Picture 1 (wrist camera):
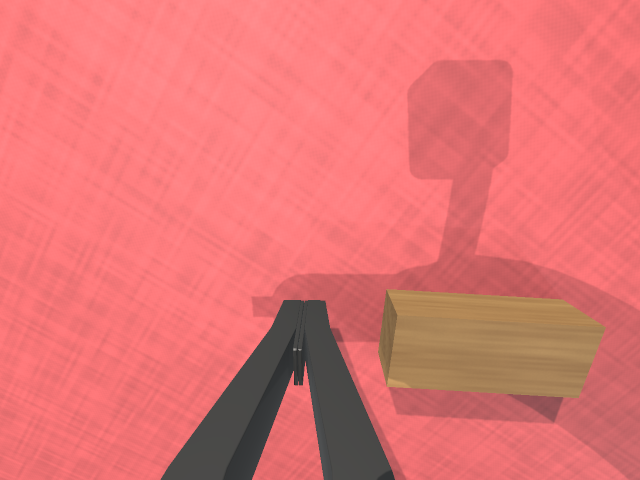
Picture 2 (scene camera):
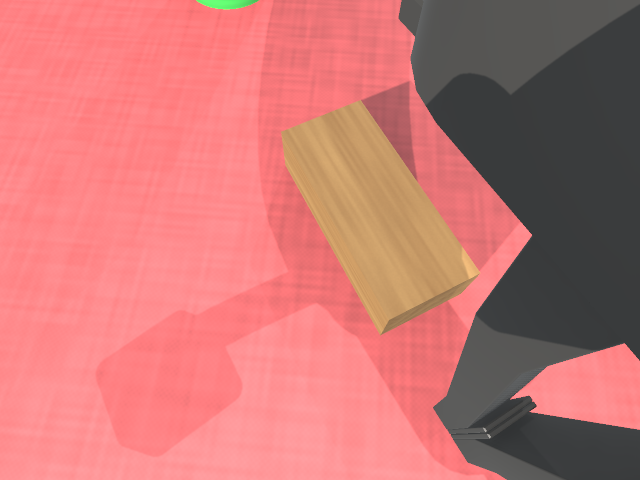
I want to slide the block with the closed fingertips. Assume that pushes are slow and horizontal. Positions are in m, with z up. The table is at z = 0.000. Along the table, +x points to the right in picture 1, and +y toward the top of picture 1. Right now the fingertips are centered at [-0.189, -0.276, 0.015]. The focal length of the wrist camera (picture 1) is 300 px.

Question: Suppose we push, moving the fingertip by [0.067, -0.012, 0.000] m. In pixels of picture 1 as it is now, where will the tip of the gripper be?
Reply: [442, 338]

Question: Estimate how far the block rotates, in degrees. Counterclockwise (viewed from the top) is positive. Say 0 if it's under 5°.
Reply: 0

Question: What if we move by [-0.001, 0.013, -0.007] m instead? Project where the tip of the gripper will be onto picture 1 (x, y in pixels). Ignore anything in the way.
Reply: [303, 283]

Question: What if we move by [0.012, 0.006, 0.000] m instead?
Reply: [329, 303]

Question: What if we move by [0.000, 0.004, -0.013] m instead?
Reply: [306, 295]

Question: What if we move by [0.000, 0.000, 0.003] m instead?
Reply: [304, 318]
